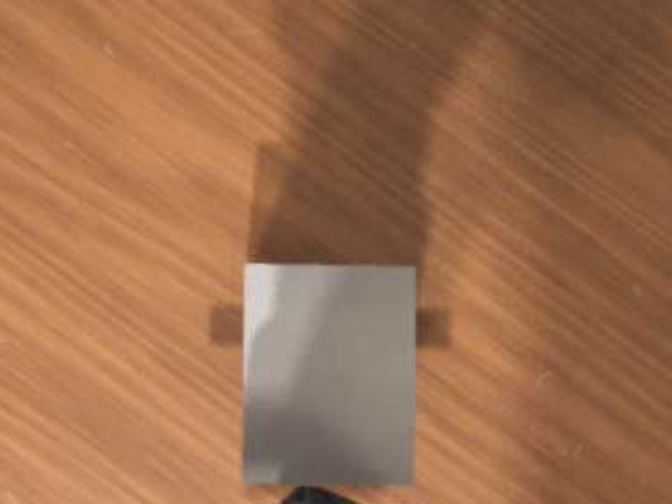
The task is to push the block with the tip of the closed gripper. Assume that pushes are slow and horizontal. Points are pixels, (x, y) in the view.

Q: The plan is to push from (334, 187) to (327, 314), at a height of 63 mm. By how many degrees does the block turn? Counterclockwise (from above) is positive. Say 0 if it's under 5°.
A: 0
